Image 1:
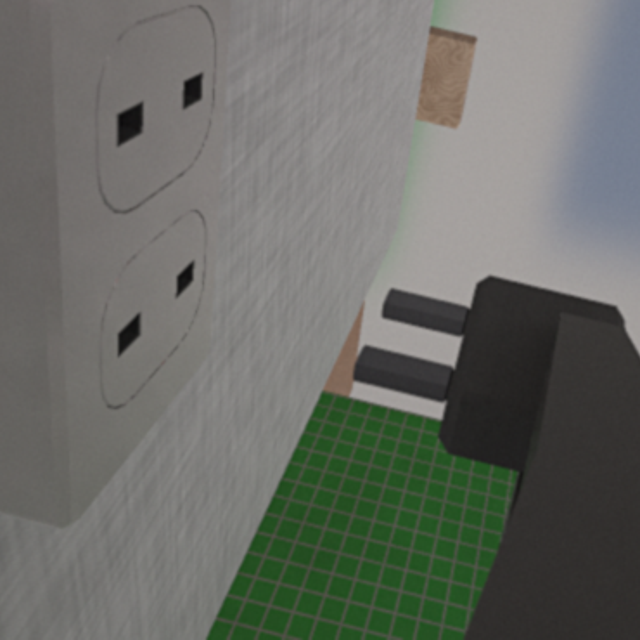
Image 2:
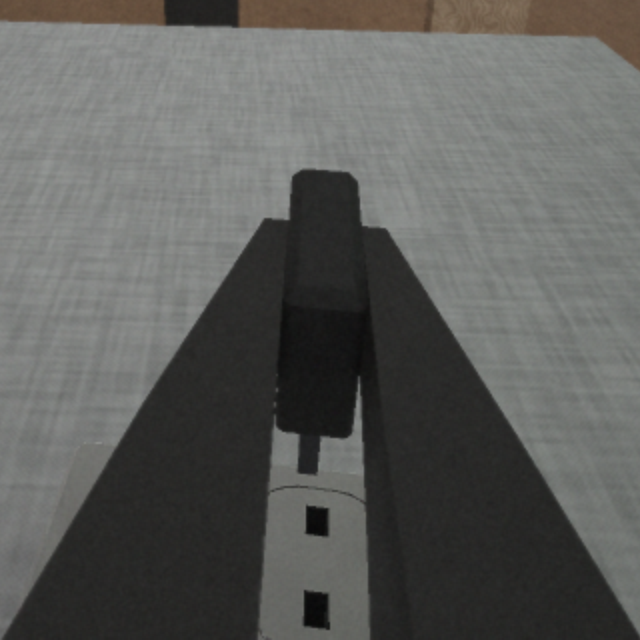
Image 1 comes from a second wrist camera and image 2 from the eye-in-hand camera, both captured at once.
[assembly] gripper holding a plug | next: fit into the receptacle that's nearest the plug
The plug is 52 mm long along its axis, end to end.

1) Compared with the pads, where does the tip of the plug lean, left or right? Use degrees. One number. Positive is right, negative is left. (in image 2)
0
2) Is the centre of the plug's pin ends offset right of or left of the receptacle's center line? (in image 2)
Left
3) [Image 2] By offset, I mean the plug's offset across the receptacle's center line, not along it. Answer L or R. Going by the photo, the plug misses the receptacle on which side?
L
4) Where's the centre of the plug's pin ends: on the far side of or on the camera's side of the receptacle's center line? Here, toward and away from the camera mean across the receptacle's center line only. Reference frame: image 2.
Far side
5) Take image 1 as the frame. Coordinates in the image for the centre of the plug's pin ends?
[371, 330]
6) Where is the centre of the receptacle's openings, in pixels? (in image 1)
[159, 304]
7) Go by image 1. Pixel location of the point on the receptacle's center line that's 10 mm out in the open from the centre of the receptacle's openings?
[206, 316]
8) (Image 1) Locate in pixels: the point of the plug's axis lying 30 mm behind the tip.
[518, 366]
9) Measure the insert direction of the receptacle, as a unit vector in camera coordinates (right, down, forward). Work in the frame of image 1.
[-0.97, -0.23, 0.03]
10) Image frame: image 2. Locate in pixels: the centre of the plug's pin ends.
[308, 420]
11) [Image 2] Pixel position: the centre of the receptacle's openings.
[316, 562]
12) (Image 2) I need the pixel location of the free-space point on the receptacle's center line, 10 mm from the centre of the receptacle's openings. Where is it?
[319, 534]
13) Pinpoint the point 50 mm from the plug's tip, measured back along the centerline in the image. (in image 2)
[325, 228]
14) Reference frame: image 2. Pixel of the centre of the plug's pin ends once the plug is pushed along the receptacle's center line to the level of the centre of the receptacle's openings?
[296, 552]
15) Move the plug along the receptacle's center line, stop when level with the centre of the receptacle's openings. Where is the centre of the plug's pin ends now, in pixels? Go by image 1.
[164, 279]
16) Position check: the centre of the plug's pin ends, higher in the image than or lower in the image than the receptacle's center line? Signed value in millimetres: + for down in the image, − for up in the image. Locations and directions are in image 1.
-5
